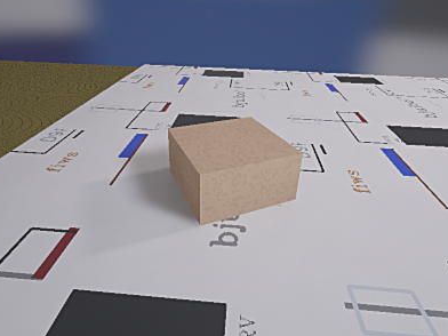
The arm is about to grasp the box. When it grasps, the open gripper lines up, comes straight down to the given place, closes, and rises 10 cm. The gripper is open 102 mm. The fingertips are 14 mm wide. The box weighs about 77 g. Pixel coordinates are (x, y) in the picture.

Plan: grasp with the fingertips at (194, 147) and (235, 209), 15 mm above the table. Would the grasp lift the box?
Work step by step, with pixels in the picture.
Way in: clear.
The fingers overlap it by 29 mm from their tips.
Width at the pads: 83 mm
Once gripped, the pads press on it head-on.
Weight: about 77 g
Center of mass: (229, 162), 16 mm horizontally from the middle of where it's gripped
The pads can hold that.
Answer: Yes.
